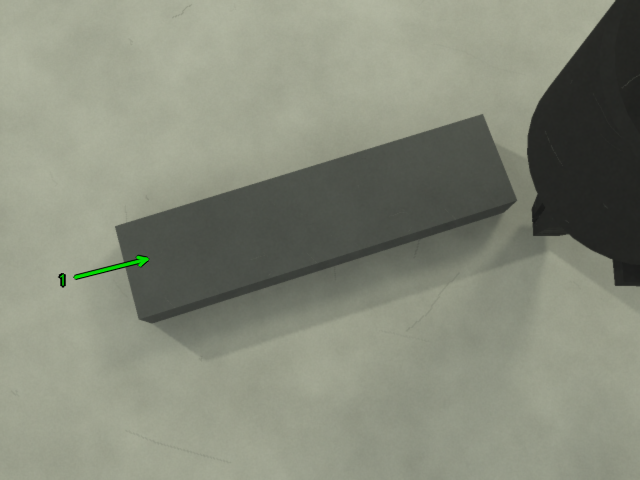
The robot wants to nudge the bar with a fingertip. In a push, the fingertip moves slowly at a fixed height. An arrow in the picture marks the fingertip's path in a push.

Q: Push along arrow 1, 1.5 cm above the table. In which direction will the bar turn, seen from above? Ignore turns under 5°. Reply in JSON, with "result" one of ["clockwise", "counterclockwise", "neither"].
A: {"result": "neither"}

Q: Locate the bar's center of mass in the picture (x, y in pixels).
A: (316, 219)
